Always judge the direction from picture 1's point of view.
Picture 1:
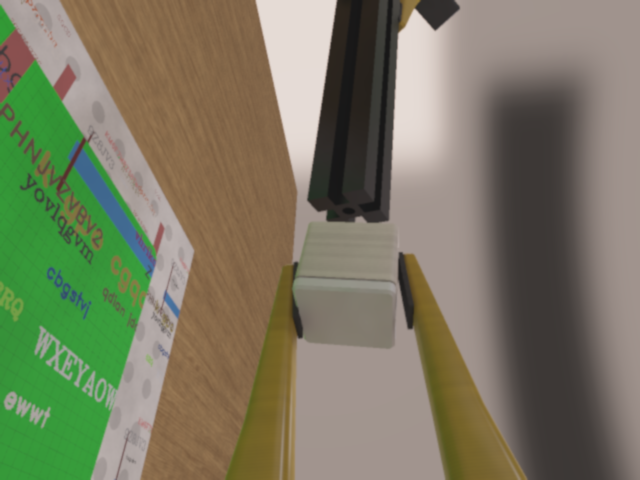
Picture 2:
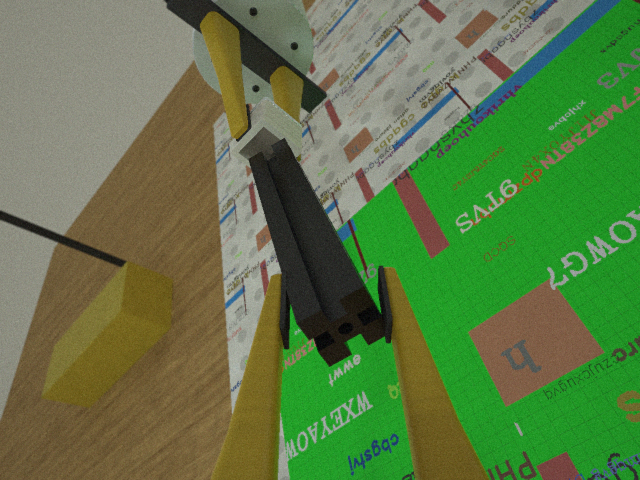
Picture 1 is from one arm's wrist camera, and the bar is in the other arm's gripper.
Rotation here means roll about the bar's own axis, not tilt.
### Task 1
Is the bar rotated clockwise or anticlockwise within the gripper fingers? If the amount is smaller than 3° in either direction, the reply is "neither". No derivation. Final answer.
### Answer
Clockwise
